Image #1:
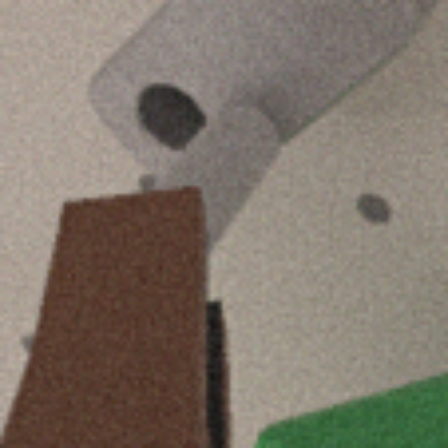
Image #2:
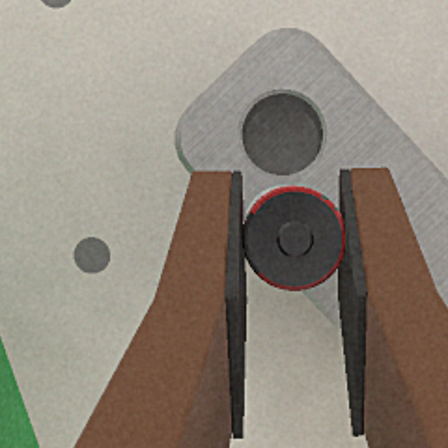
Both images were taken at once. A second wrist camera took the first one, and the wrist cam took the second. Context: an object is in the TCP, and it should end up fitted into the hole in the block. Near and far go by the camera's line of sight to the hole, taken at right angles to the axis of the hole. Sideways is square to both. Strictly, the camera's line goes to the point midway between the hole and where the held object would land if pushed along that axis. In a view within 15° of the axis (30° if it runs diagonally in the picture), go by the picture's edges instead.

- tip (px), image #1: (246, 134)
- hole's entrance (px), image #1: (170, 120)
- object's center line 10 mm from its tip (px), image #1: (216, 174)
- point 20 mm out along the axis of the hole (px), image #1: (100, 202)
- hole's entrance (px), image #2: (282, 134)
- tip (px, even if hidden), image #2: (282, 223)
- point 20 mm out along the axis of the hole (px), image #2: (283, 124)
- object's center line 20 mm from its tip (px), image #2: (287, 229)
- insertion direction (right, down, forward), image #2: [-0.02, -0.10, 1.00]
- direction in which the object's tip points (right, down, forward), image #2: [-0.04, -0.11, 0.99]
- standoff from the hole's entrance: 0 mm
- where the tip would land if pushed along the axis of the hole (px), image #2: (282, 223)
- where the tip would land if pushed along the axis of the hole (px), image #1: (247, 133)

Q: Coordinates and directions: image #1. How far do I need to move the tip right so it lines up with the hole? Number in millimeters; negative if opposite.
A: -9

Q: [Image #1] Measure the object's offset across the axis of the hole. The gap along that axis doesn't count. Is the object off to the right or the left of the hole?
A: It's off to the right.

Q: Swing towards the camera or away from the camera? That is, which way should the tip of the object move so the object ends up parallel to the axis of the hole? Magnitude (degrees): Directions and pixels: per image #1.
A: 2 degrees towards

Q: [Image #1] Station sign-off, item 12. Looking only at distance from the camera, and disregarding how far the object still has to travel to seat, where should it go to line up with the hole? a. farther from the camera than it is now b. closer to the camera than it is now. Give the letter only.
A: a
